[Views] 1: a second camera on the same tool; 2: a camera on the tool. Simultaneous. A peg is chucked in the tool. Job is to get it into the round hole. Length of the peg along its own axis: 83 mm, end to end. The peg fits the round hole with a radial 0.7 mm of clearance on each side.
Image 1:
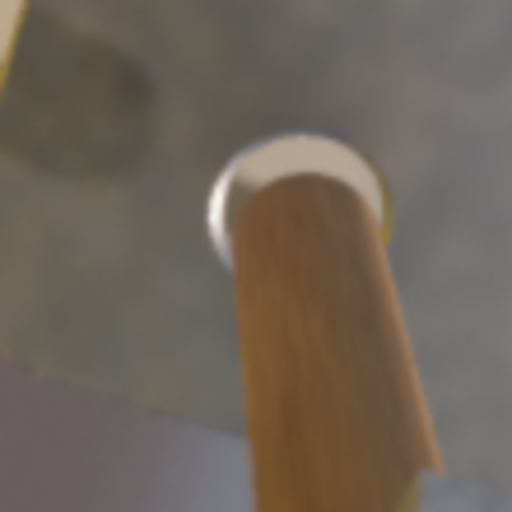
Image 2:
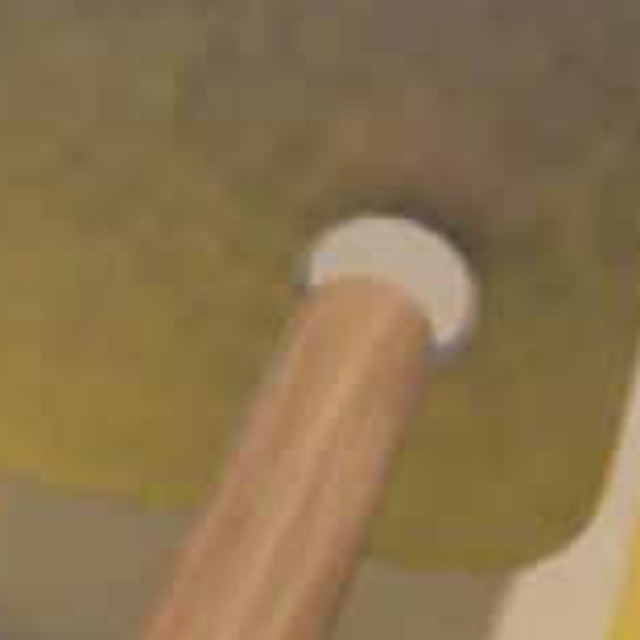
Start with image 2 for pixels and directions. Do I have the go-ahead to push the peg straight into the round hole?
Yes. It's lined up and straight, so slide it straight in.

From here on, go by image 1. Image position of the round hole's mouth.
[302, 216]

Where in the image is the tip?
[305, 243]

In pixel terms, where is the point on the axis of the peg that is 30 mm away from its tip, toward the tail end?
[339, 433]

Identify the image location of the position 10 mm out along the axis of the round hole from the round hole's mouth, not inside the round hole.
[312, 266]

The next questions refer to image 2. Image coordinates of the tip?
[360, 342]

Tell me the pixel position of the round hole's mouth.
[383, 296]

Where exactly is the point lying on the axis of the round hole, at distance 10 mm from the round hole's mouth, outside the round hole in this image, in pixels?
[352, 367]

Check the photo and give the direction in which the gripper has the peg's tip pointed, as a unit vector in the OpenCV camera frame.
[0.40, -0.55, 0.73]

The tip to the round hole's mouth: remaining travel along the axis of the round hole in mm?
6.2 mm

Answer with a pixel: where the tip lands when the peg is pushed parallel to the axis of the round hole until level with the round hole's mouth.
[380, 299]

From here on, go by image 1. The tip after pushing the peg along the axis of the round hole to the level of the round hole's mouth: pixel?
[300, 212]
